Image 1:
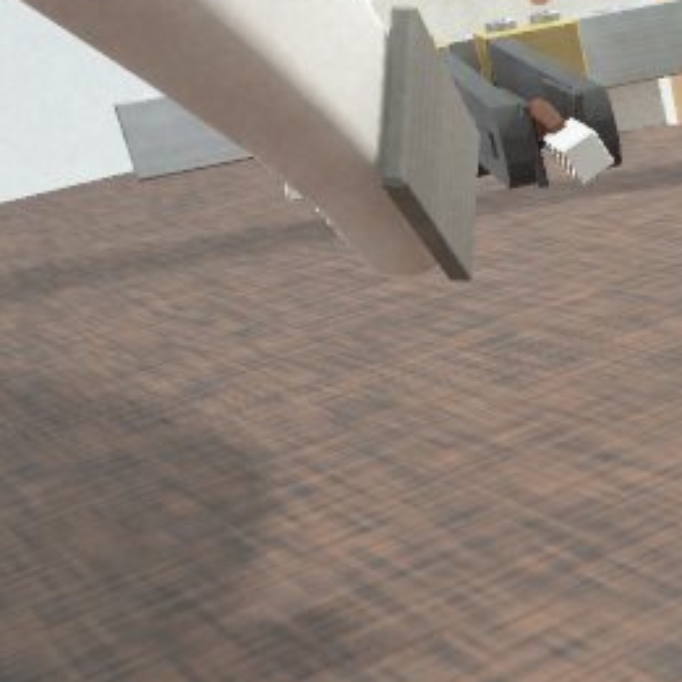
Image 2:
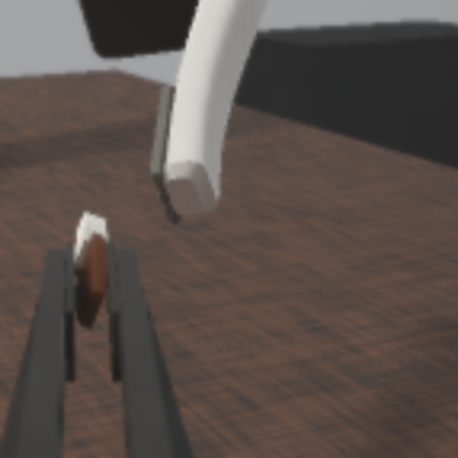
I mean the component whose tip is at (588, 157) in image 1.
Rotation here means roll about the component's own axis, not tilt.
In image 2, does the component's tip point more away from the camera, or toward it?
Away
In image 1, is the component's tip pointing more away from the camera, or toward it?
Toward
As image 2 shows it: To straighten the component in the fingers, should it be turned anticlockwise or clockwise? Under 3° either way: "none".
Anticlockwise
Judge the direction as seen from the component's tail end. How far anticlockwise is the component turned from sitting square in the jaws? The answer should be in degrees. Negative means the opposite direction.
-22
